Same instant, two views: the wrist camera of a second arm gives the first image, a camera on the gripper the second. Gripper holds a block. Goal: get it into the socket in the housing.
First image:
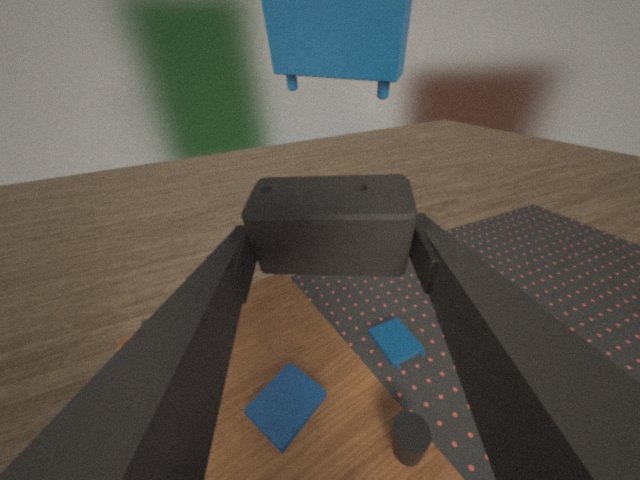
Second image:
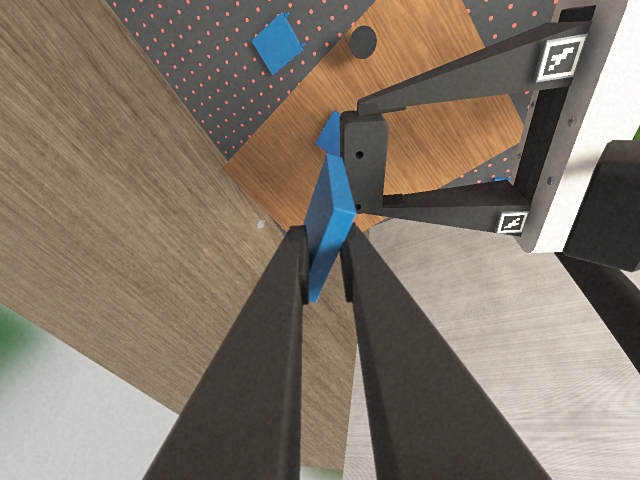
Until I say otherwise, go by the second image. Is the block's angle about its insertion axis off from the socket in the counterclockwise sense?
No.
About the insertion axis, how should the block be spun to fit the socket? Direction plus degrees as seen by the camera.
CCW 20.8°
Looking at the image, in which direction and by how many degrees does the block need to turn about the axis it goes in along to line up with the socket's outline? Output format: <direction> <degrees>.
counterclockwise 20.8
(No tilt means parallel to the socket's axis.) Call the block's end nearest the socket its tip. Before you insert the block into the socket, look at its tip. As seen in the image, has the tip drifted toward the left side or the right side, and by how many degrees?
The left side, 2.3 degrees
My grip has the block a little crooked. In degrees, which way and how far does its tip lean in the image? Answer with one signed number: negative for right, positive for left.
2.3°
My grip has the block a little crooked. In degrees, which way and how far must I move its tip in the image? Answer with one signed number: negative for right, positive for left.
-2.3°
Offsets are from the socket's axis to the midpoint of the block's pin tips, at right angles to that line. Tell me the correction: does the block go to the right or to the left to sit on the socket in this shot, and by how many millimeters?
To the right, 24.1 millimeters
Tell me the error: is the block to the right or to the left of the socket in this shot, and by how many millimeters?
To the left, 24.1 millimeters
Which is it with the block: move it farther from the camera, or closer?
Move it farther from the camera, 10.7 mm.
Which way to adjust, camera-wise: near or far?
Far.
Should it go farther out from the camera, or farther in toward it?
Farther out from the camera, 10.7 mm.
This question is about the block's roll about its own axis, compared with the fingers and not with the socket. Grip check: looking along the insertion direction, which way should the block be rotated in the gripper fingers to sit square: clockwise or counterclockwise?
Counterclockwise
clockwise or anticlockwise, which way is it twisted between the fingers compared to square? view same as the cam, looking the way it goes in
clockwise
